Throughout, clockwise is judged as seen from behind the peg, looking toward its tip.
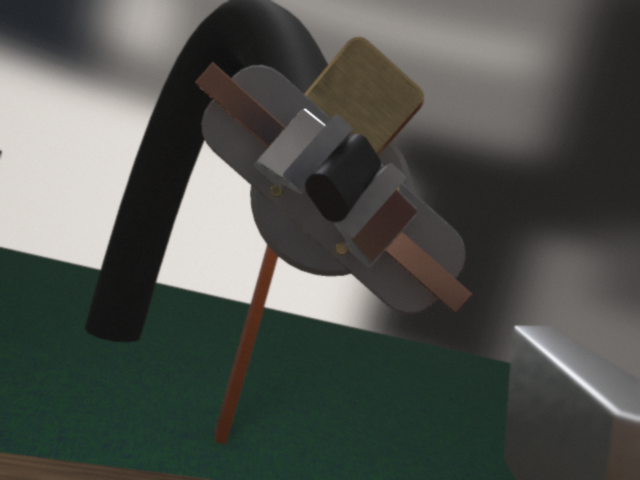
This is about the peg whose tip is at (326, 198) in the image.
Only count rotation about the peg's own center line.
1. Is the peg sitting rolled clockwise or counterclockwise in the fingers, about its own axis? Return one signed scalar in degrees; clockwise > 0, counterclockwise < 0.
-16.9
